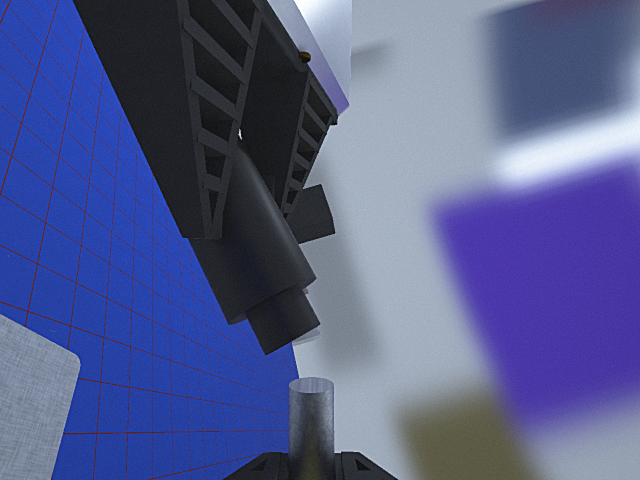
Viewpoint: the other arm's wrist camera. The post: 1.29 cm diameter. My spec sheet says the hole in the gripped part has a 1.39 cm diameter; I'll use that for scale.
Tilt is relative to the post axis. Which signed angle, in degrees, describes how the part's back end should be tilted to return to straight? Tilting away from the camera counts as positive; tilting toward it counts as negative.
-10°
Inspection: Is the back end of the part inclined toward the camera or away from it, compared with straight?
The back end is inclined 10° away from the camera.
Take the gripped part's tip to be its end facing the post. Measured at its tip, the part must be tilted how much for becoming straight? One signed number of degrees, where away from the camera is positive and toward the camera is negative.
+10°
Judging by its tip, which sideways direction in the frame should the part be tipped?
Left
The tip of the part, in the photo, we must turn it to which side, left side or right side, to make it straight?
left
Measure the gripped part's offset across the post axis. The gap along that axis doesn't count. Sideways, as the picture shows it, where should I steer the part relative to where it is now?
Further right
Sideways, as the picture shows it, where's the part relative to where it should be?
Too far left
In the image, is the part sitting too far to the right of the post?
No
